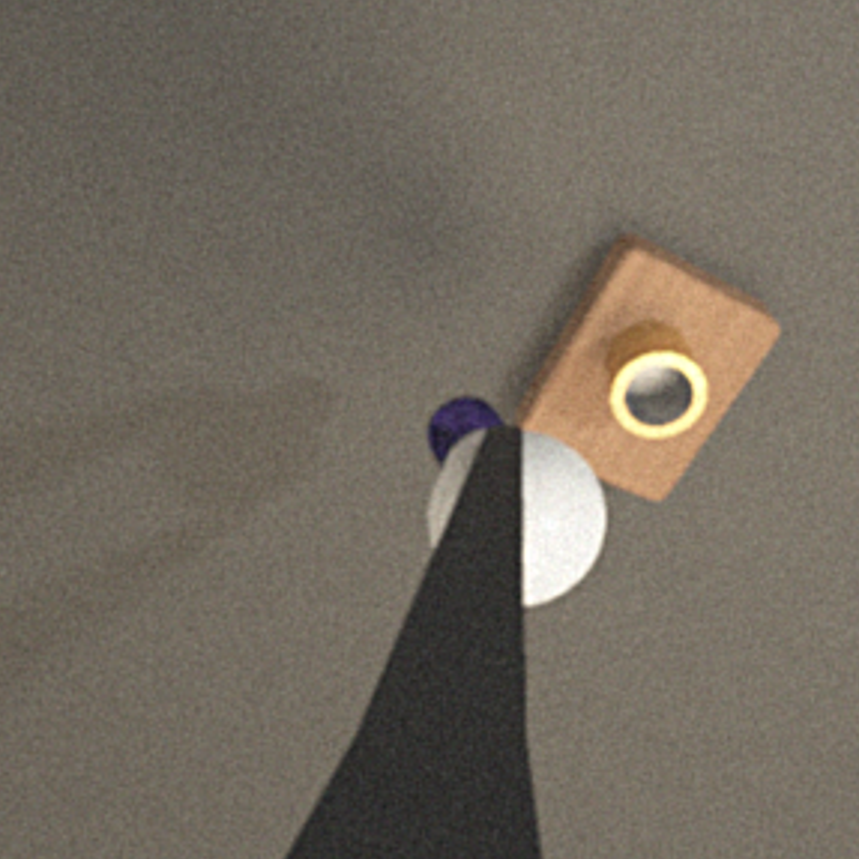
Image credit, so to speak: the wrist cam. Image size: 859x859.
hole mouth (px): (659, 396)
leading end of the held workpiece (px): (462, 428)
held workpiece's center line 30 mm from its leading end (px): (527, 532)
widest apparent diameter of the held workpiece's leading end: 75 px
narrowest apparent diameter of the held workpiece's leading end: 62 px
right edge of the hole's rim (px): (695, 392)
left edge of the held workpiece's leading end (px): (426, 438)
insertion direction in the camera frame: [-0.13, -0.50, 0.86]
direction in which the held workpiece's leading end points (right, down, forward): [-0.44, -0.44, 0.78]
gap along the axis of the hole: 15.1 mm
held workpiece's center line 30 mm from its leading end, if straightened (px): (452, 548)
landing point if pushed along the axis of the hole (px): (466, 382)
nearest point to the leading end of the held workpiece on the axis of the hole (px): (672, 441)
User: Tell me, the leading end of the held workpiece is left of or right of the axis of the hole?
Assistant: left
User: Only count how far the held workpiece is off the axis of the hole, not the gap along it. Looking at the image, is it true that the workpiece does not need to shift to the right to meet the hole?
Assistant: No
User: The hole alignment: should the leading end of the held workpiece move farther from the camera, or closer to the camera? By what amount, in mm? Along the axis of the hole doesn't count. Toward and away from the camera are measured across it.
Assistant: farther, 7.0 mm
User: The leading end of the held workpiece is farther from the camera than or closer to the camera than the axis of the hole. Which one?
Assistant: closer
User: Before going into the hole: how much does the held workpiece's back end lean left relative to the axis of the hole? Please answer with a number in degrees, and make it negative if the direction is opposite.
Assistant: -19
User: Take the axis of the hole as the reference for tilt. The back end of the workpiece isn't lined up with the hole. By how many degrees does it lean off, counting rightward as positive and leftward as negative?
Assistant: +19°
